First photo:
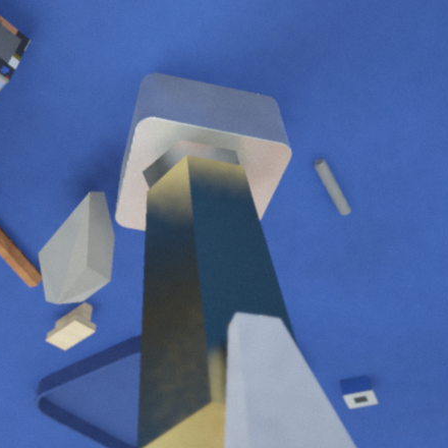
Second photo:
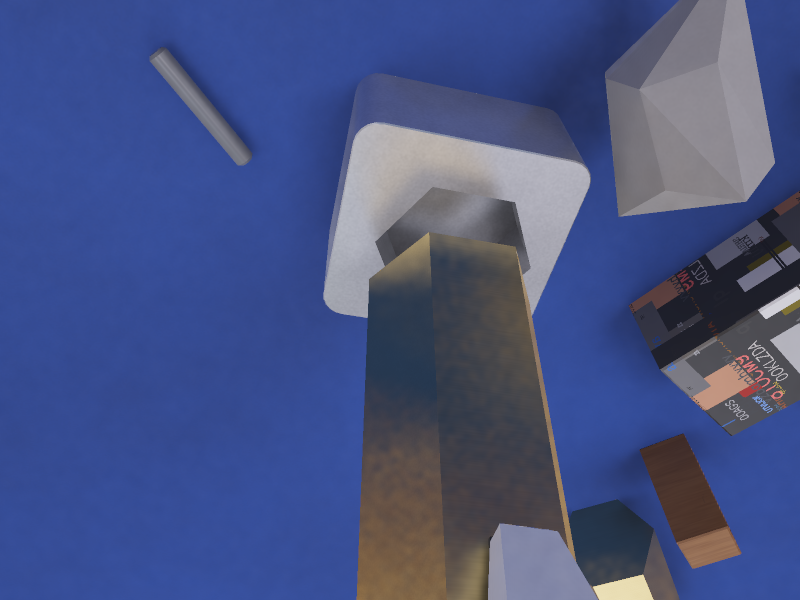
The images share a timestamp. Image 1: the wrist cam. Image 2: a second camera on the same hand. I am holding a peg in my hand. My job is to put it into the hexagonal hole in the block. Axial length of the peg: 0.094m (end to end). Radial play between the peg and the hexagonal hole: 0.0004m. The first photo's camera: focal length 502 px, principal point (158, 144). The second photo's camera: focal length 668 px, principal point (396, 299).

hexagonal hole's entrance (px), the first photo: (195, 181)
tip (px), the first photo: (202, 202)
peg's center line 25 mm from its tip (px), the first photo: (208, 246)
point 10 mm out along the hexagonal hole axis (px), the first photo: (196, 199)
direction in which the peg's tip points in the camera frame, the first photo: [0.00, -0.46, 0.89]
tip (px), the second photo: (451, 291)
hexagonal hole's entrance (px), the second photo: (454, 255)
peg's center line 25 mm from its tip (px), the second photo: (457, 373)
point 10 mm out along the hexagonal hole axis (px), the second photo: (458, 277)
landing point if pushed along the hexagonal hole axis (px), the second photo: (446, 261)
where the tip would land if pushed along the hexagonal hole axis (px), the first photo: (200, 178)
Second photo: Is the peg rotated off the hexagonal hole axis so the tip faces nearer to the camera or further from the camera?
nearer
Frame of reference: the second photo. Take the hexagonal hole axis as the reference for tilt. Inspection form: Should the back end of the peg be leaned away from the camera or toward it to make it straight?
The back end should be leaned 9° toward the camera.
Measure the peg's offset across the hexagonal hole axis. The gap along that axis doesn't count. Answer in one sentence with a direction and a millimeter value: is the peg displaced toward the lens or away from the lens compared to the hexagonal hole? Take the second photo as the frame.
It is displaced 1.5 mm away from the lens.
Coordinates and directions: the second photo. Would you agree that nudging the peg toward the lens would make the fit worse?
No
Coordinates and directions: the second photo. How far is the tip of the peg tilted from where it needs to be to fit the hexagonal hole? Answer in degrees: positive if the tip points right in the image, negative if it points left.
+3°
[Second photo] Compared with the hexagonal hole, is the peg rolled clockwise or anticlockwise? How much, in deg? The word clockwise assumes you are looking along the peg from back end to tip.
0°
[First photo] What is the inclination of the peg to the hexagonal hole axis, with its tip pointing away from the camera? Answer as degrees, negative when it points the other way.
+10
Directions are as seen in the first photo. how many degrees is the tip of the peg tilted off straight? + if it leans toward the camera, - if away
-10°
